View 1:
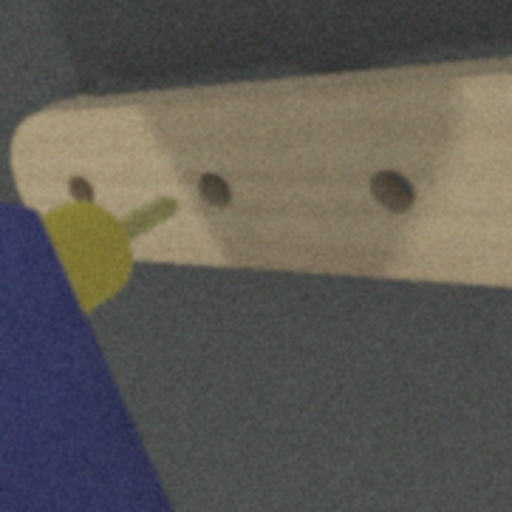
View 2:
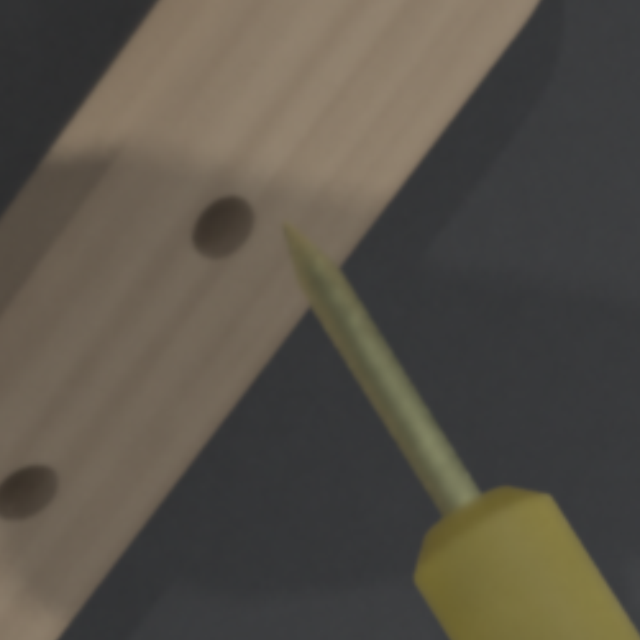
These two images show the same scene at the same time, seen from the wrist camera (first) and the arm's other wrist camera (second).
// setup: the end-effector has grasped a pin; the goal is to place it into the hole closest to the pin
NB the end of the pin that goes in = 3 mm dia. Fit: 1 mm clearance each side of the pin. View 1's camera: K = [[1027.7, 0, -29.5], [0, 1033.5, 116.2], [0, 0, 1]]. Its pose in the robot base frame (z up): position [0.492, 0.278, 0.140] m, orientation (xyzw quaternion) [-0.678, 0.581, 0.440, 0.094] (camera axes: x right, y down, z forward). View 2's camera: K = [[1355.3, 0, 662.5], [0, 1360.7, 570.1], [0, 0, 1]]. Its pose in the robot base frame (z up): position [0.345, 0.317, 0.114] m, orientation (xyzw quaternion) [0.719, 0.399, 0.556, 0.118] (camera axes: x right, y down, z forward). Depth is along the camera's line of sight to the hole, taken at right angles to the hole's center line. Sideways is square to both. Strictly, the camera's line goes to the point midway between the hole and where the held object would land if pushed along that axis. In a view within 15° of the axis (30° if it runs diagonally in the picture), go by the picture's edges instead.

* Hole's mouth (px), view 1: [214, 190]
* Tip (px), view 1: [177, 200]
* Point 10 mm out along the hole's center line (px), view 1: [168, 225]
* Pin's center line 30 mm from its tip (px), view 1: [70, 259]
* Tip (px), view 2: [284, 223]
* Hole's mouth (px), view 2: [223, 227]
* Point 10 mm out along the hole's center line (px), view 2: [310, 305]
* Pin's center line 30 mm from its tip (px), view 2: [511, 584]
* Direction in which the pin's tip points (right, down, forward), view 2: [-0.54, -0.84, 0.10]
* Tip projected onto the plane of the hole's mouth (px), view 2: [252, 195]
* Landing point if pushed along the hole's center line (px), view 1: [194, 188]
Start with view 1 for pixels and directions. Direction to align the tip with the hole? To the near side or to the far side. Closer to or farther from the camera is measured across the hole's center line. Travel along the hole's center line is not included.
Near side
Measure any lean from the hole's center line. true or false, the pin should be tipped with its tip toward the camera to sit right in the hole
true
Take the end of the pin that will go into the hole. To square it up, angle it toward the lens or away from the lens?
Toward the lens
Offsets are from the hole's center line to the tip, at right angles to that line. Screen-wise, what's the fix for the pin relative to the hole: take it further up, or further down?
Take it further down on the screen.
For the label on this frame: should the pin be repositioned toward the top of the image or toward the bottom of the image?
Bottom
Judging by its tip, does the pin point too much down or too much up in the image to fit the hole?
down
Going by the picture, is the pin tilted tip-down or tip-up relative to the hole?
tip-down
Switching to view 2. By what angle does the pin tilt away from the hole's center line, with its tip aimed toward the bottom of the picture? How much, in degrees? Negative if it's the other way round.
-16
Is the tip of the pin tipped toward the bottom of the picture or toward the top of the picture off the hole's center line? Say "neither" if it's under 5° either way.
Up
